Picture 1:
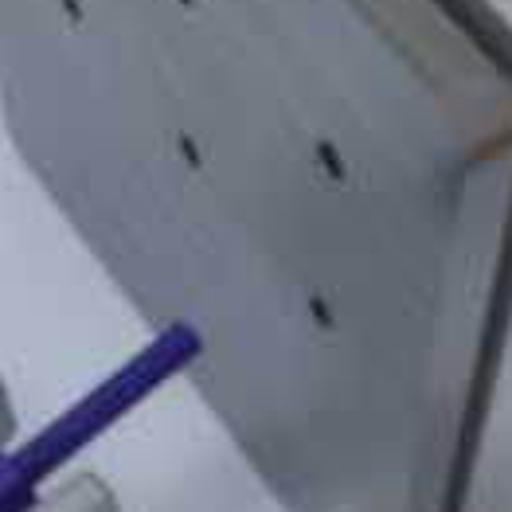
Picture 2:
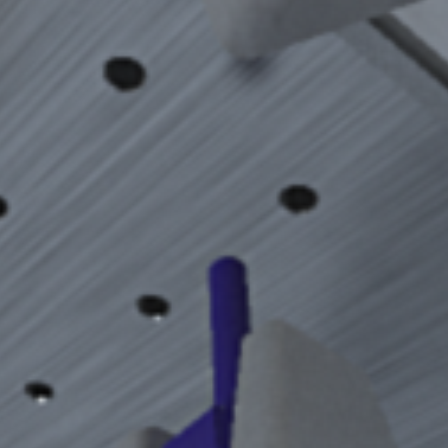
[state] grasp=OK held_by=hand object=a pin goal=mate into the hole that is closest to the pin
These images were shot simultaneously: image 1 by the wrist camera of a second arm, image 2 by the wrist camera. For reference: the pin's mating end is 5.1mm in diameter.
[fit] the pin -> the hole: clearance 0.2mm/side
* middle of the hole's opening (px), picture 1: (320, 312)
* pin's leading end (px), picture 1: (190, 336)
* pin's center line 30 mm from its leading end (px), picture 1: (18, 475)
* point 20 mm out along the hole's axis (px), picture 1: (200, 380)
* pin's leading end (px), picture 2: (227, 271)
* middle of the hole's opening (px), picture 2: (298, 199)
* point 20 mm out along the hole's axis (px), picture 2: (290, 303)
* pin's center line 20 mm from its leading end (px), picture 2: (234, 381)
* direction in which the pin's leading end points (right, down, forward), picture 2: [-0.01, -0.75, 0.66]
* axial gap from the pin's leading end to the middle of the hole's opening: 20.8 mm
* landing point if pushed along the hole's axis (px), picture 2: (240, 162)
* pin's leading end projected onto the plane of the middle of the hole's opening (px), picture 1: (320, 262)
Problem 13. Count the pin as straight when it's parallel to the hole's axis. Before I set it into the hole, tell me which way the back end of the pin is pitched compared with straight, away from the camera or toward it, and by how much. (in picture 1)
Toward the camera by 3°
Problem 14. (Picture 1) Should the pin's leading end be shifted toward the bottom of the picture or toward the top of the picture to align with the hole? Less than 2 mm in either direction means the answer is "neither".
down
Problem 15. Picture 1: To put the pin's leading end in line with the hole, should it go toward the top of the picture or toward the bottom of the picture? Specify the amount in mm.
down, 5.9 mm
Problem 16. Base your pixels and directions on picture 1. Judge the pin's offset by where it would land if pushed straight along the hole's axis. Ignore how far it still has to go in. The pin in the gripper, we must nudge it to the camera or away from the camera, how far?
Away from the camera, 9.1 mm.
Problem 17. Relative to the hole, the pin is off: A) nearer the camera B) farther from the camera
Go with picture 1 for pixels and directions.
A
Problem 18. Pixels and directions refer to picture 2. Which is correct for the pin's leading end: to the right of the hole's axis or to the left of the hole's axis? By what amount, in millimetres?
left, 8.8 mm
